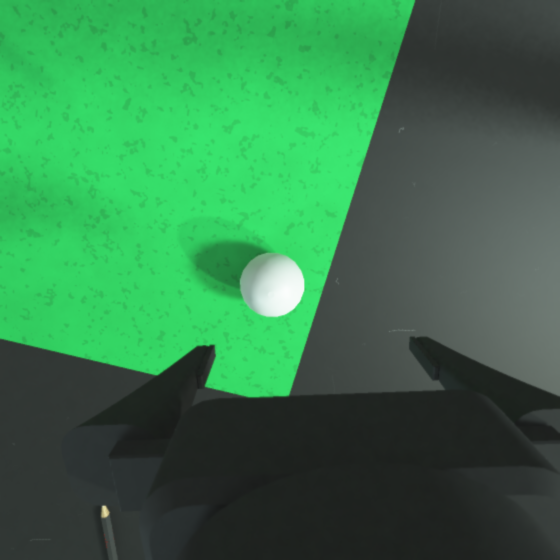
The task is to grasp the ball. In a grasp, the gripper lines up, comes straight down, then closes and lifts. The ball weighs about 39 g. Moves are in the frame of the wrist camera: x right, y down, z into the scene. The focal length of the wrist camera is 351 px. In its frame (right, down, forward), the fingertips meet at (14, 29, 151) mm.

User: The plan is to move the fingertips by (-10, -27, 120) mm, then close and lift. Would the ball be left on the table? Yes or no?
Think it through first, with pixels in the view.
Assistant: Open fingertips: (230, 283) and (338, 279)
Their height above the table: 30 mm
Way in: clear.
The fingers overlap it by 20 mm from their tips.
Width at the pads: 48 mm
Once gripped, the pads press on it about 10° from head-on.
Weight: about 39 g
Center of mass: (272, 284), 4 mm horizontally from the middle of where it's gripped
The pads can hold that.
Answer: No

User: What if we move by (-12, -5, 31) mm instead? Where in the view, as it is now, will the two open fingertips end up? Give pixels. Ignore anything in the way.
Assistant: (202, 328) and (362, 322)

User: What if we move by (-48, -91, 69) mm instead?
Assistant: (159, 184) and (291, 177)

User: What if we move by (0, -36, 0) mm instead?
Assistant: (215, 266) and (408, 257)

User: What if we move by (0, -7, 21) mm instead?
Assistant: (223, 328) and (393, 321)
